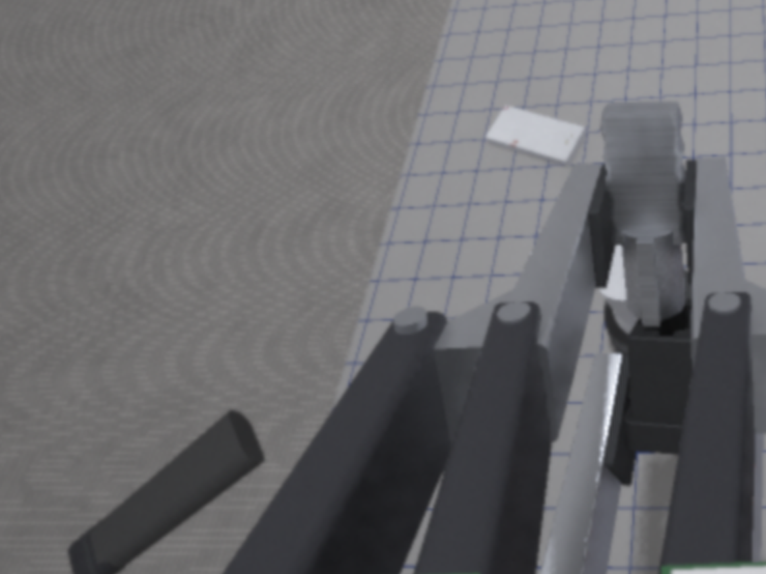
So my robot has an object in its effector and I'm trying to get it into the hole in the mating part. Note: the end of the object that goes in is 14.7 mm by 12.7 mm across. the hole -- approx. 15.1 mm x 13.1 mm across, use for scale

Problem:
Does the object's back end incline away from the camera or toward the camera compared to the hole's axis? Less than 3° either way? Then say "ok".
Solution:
Toward
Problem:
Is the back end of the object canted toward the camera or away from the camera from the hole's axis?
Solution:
Toward
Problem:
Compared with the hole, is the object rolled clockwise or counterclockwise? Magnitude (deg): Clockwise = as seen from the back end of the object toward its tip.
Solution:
6° counterclockwise
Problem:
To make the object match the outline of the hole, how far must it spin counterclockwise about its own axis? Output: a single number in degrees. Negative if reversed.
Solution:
-6
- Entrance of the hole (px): [673, 317]
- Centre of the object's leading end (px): [656, 303]
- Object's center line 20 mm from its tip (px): [649, 220]
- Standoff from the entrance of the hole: 3 mm
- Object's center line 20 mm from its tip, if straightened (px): [652, 213]
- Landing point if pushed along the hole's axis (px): [657, 316]
